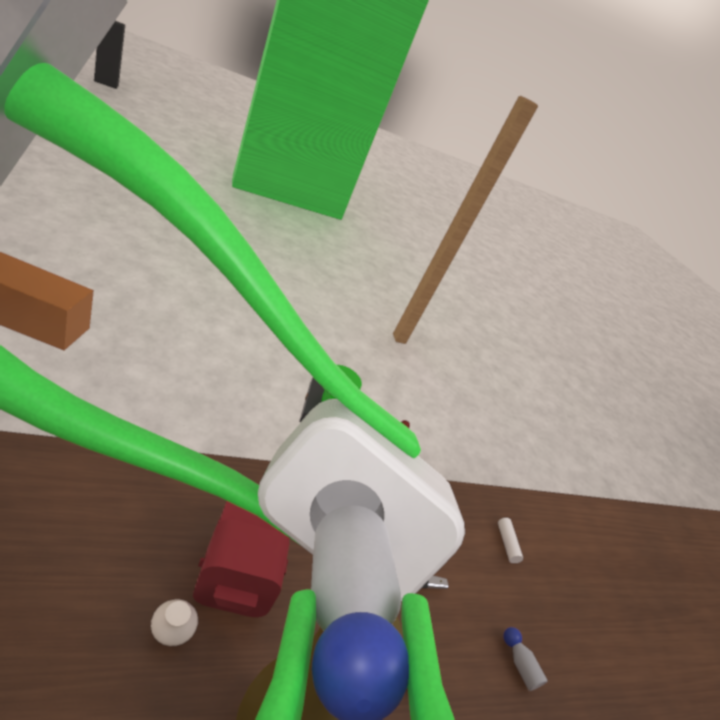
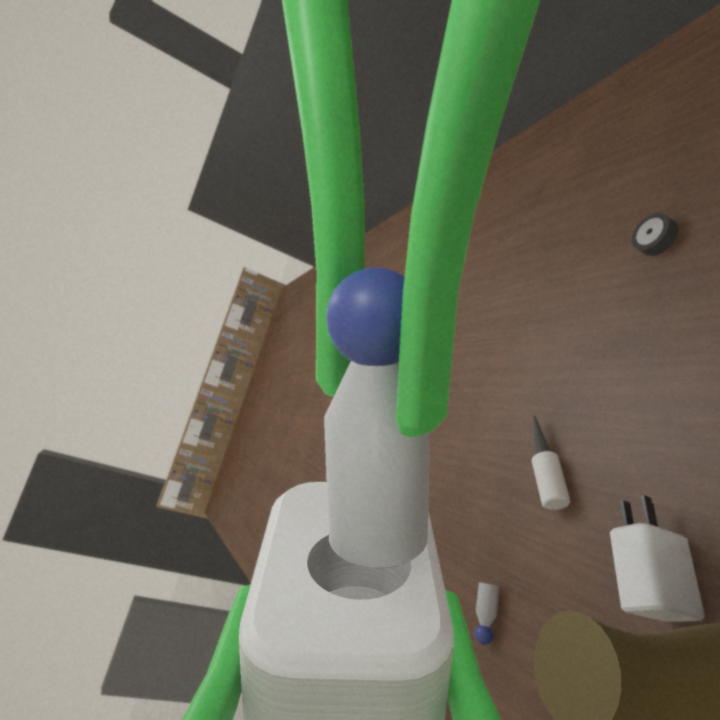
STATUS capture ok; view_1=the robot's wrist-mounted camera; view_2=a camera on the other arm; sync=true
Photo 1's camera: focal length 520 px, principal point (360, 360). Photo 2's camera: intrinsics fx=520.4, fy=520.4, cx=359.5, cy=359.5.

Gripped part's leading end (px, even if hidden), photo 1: (351, 538)
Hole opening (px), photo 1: (347, 515)
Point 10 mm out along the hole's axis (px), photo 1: (344, 541)
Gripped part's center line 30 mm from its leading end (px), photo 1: (359, 648)
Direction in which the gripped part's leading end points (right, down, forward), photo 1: [-0.05, -0.17, 0.98]
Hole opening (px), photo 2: (359, 560)
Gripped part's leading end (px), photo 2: (378, 538)
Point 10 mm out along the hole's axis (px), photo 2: (361, 500)
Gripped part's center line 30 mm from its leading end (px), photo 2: (376, 342)
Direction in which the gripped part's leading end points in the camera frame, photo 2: [0.02, 0.96, 0.26]
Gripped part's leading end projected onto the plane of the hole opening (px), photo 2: (377, 545)
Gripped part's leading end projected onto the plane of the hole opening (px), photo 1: (351, 535)
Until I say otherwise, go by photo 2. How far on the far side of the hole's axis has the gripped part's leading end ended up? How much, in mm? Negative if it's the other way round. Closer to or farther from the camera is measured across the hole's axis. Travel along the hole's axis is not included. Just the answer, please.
3.7
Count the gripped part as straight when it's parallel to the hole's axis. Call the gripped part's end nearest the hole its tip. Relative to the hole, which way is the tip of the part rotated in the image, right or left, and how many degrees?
Right, 3.0 degrees
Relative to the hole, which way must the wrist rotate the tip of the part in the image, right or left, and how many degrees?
Left, 3.0 degrees
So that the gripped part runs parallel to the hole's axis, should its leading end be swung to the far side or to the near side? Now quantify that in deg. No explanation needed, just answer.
Far side, 2.7°
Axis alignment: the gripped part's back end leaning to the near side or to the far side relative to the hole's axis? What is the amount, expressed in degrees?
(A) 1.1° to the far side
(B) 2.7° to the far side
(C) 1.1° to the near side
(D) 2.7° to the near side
B
